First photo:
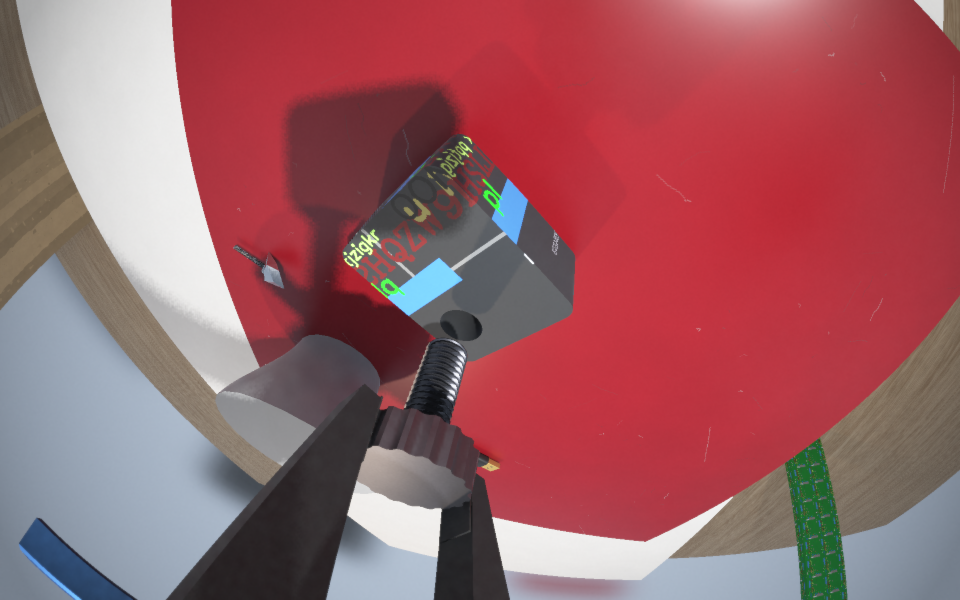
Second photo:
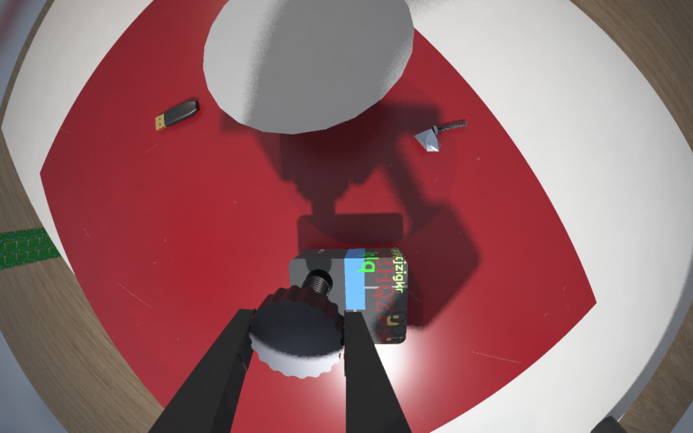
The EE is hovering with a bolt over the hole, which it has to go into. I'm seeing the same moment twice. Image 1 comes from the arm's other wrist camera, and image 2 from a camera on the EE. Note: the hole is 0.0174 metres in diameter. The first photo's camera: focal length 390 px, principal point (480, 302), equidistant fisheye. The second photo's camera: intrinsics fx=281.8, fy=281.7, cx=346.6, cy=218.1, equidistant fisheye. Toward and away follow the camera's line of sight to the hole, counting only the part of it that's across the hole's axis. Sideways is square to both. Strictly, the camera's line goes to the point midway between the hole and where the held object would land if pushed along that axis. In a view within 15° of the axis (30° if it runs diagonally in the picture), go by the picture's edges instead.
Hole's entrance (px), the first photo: (461, 326)
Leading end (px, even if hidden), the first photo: (447, 352)
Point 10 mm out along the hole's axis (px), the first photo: (454, 344)
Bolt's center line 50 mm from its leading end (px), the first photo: (409, 469)
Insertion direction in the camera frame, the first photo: [0.21, -0.66, 0.72]
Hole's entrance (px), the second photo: (318, 282)
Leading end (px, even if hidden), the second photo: (316, 288)
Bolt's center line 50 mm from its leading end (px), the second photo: (296, 336)
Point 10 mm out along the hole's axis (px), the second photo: (315, 287)
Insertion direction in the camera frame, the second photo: [0.09, -0.07, 0.99]
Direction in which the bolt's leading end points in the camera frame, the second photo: [0.06, -0.16, 0.99]
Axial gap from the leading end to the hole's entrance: 14.2 mm
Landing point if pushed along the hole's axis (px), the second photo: (320, 281)
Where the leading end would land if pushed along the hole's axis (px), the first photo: (457, 325)

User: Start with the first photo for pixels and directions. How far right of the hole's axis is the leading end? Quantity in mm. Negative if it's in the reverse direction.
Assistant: -1.5

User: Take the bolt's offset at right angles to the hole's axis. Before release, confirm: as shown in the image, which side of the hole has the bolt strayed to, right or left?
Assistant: Left

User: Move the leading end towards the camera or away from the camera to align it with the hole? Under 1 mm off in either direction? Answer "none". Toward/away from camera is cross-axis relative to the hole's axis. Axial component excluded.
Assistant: none

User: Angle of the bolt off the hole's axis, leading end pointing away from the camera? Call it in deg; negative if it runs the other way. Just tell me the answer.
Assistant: 5

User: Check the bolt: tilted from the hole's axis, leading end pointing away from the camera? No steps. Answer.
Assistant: Yes

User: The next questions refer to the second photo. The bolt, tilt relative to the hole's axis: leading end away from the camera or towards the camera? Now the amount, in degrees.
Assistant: Towards, 4°

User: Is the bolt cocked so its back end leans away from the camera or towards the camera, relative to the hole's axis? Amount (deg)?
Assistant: Away, 4°
